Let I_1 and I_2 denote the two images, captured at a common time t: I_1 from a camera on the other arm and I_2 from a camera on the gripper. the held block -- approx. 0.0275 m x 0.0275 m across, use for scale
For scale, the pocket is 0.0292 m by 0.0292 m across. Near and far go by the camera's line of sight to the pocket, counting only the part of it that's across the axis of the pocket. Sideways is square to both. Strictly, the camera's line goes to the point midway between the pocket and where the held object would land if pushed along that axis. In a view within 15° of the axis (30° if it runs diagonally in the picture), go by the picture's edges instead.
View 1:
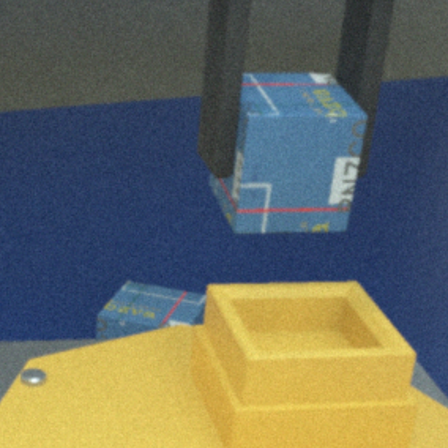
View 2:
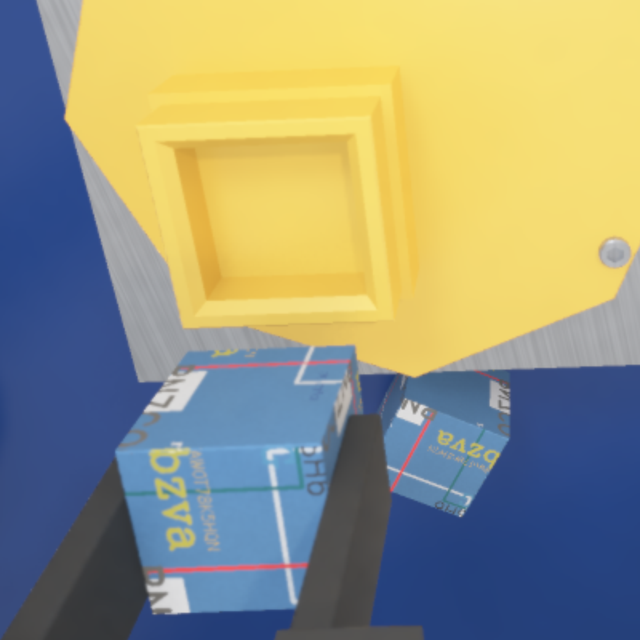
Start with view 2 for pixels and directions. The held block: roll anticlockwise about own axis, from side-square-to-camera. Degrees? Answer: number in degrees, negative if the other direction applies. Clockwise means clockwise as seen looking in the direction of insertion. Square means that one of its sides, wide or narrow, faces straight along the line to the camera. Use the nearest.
28
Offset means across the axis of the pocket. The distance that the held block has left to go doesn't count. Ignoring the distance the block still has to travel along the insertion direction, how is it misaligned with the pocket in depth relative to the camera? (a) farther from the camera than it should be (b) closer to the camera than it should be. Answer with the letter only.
a
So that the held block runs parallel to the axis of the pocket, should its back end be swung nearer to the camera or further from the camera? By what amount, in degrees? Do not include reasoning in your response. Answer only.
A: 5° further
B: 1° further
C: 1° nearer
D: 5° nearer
A
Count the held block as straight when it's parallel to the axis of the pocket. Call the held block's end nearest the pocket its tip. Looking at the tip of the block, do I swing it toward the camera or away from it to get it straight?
Toward
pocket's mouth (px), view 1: (306,316)
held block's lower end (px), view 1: (275,207)
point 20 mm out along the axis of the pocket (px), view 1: (318,236)
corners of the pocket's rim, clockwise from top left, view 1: (230,291), (345,289), (388,343), (262,347)
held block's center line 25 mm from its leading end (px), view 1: (289,109)
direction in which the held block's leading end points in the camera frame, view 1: [-0.06, 0.82, 0.57]
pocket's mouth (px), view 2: (270,229)
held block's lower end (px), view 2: (282,420)
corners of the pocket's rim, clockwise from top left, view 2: (169,152), (345,145), (365,300), (202,306)
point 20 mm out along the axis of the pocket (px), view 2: (238,284)
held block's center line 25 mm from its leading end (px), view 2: (241,515)
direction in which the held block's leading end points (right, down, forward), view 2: [-0.01, -0.35, 0.94]
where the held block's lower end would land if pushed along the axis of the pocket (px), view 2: (303,366)
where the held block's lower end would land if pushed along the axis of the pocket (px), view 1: (267,268)
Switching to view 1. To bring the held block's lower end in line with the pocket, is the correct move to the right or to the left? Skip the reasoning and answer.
right
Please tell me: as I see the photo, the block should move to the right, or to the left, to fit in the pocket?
To the right
